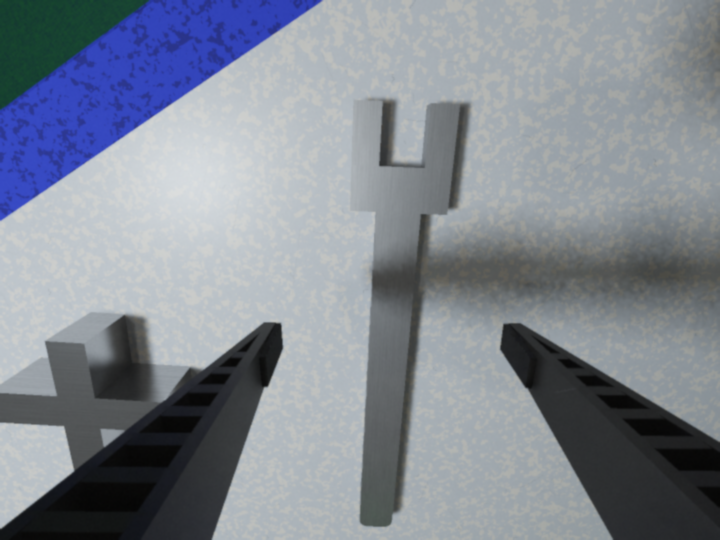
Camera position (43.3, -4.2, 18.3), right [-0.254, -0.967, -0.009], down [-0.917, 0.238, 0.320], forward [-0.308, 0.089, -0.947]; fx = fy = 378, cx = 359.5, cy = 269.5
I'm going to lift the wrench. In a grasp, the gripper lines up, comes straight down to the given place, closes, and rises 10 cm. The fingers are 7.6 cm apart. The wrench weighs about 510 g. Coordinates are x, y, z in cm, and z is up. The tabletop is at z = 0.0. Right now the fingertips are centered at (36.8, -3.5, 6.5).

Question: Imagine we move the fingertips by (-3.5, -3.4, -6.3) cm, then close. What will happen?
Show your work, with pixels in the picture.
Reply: Open fingertips: (388, 320) and (533, 320)
Their height above the table: 0.3 cm
Way in: a finger hits the wrench at (388, 319).
Answer: A finger hits the wrench on the way in.
